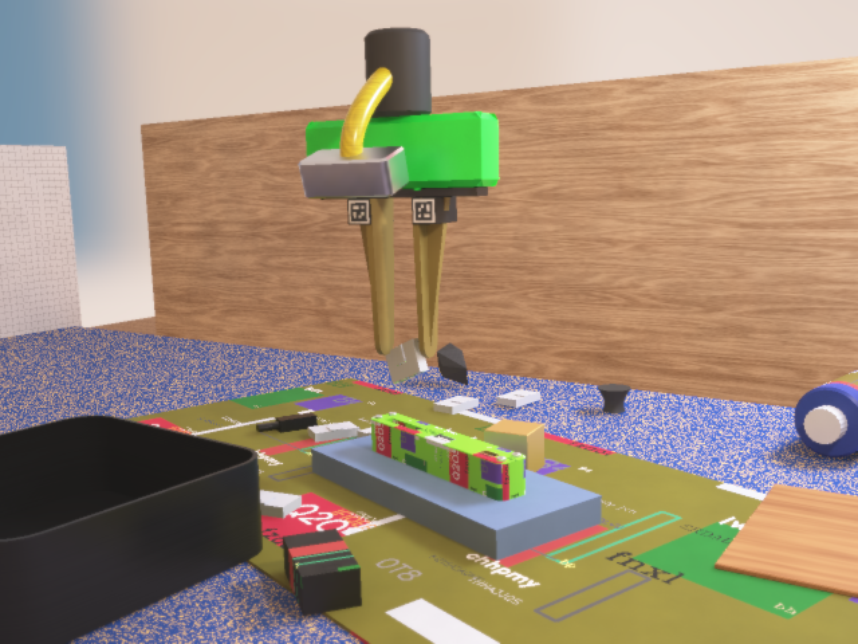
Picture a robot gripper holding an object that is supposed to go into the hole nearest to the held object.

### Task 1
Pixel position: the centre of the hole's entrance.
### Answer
[403, 424]

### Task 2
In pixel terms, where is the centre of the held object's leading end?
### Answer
[410, 377]

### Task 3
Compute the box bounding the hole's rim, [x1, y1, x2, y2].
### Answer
[384, 417, 423, 430]

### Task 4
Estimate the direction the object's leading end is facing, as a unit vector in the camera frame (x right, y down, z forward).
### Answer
[0.26, 0.95, -0.15]

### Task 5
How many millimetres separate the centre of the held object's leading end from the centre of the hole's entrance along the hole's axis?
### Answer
31.2 mm

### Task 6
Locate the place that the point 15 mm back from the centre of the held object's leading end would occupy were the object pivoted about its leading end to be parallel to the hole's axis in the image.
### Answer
[409, 356]

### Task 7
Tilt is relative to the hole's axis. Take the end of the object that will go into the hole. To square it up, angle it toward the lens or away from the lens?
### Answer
Away from the lens

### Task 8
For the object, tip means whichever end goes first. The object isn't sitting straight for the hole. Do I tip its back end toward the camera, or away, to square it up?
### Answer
Toward

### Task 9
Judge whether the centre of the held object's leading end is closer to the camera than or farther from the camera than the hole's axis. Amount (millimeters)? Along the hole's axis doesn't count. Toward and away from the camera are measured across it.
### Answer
Unclear from this view: probably between 7.0 mm closer and 7.0 mm farther. A closer look or another angle would help.

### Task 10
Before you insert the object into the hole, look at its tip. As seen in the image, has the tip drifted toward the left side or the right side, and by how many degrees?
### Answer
The right side, 13 degrees

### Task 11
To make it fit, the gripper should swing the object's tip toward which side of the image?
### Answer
Left

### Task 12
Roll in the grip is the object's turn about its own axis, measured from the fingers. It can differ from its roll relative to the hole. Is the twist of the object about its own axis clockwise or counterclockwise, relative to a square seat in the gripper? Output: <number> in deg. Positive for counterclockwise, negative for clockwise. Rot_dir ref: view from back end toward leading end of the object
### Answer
-31
